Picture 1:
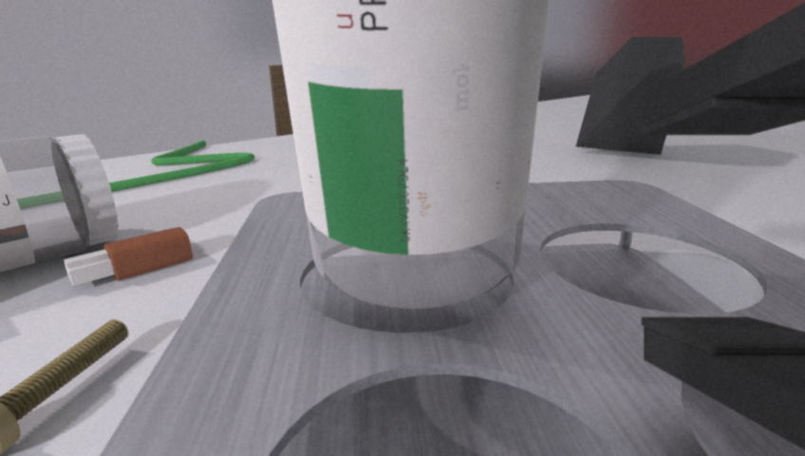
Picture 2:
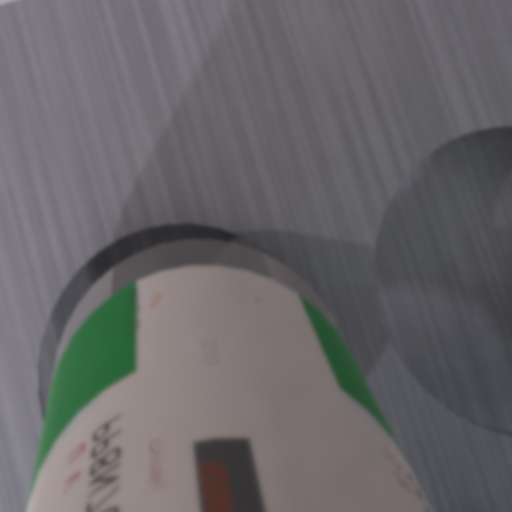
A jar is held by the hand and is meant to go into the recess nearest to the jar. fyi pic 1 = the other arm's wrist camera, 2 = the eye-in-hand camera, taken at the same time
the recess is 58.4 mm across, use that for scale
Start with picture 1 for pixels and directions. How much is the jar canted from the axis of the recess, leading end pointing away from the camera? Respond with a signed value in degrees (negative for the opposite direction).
9
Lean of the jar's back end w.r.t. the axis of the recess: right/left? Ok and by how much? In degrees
1 degree left
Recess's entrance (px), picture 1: (406, 272)
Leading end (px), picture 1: (416, 247)
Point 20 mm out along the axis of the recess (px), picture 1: (405, 204)
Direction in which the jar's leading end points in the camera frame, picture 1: [0.03, 0.86, 0.50]
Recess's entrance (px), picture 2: (186, 378)
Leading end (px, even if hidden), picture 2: (201, 383)
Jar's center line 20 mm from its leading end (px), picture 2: (209, 440)
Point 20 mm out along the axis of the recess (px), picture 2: (191, 413)
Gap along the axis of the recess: 7 mm
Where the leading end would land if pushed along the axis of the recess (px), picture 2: (199, 371)
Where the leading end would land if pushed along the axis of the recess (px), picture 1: (416, 271)
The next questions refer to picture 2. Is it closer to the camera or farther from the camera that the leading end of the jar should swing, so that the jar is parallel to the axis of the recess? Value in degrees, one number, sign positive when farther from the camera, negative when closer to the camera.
9
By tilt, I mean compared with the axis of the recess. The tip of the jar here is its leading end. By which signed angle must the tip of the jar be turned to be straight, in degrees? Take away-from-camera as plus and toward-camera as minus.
+9°
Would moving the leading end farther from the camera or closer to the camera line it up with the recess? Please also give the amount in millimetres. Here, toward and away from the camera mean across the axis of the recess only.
1 mm farther
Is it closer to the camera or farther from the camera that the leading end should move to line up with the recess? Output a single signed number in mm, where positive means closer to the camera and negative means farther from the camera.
-1
